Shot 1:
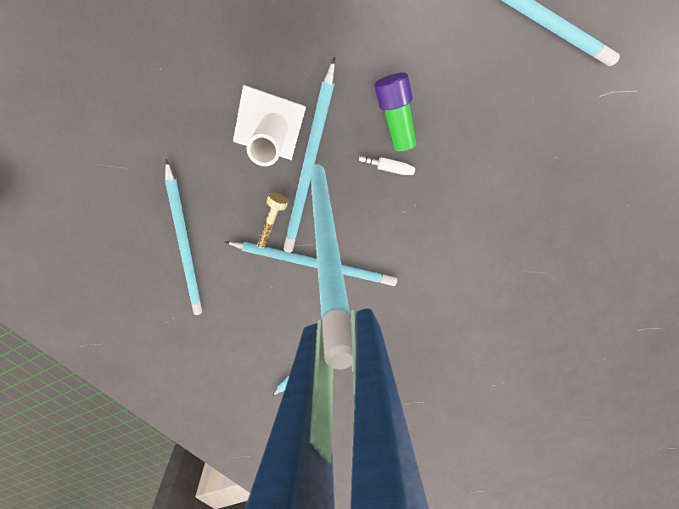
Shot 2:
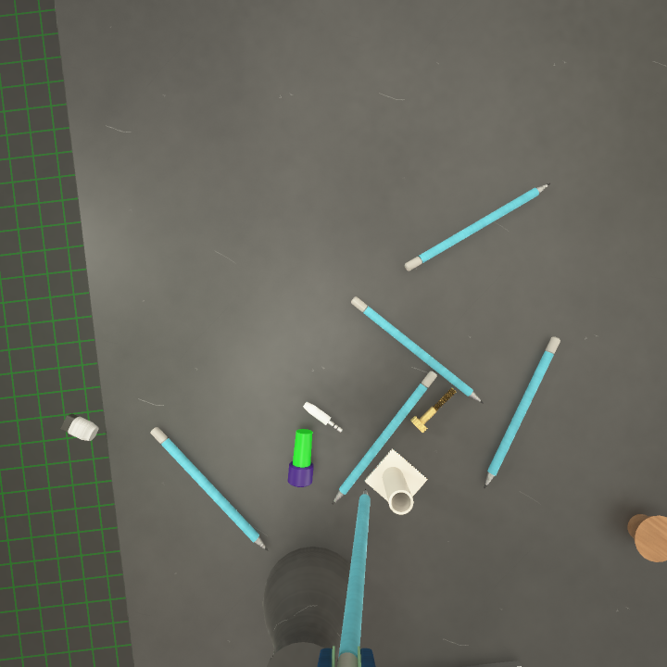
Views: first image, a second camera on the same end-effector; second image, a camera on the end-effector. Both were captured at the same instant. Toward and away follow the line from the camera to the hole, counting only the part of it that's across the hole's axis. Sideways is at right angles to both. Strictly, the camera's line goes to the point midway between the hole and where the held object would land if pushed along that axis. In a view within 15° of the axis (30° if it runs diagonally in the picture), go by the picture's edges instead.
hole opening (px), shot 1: (263, 150)
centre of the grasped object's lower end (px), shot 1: (316, 163)
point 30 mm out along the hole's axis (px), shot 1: (253, 171)
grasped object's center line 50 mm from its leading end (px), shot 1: (321, 199)
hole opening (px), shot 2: (401, 502)
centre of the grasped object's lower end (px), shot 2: (365, 489)
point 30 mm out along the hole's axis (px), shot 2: (408, 524)
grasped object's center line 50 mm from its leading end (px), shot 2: (361, 531)
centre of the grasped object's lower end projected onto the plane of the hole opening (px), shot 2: (364, 482)
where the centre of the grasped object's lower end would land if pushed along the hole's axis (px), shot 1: (317, 156)

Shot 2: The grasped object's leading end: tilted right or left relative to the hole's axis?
right

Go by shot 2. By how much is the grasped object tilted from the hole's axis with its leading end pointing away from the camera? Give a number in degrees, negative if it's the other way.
0

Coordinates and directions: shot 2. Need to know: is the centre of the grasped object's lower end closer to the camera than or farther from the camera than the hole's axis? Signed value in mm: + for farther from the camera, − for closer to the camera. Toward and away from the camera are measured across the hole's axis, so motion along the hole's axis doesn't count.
-19.9
